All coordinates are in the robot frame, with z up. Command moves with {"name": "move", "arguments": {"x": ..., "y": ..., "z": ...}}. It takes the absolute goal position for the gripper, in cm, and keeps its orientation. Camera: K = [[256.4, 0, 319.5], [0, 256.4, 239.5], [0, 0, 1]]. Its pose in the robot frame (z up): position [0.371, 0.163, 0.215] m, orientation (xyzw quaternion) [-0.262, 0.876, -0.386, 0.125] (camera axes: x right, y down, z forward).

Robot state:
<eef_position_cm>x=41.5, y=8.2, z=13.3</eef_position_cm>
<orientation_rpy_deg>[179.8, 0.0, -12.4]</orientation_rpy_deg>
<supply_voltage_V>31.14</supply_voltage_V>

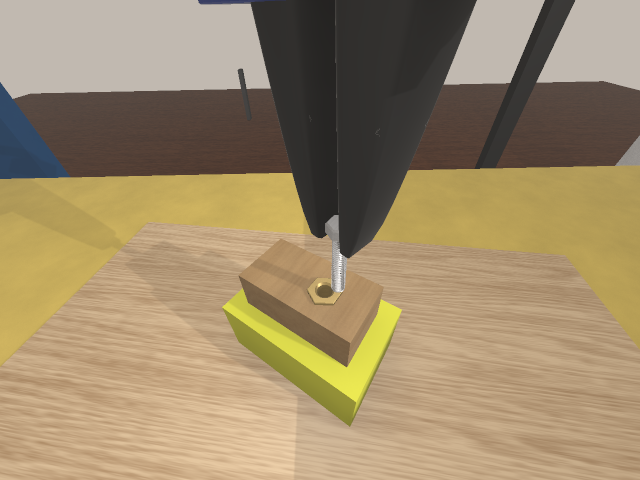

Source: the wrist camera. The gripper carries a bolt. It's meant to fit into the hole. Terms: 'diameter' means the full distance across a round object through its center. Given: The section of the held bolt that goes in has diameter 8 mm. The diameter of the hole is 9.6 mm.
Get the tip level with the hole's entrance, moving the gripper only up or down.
{"name": "move", "arguments": {"x": 41.5, "y": 8.2, "z": 12.5}}
